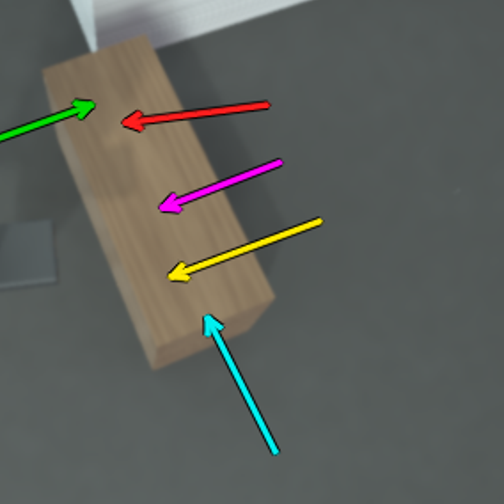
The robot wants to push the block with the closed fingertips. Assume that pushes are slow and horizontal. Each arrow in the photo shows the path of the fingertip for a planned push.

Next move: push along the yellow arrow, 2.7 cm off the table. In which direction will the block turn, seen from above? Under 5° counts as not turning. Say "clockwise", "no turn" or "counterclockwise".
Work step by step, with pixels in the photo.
The push goes from [319, 221] to [171, 276].
In the photo, it goes mostly left.
The center of mass is at [149, 206].
The push's line passes below the center of mass.
Pushing left, below the center of mass, turns it clockwise.
Answer: clockwise
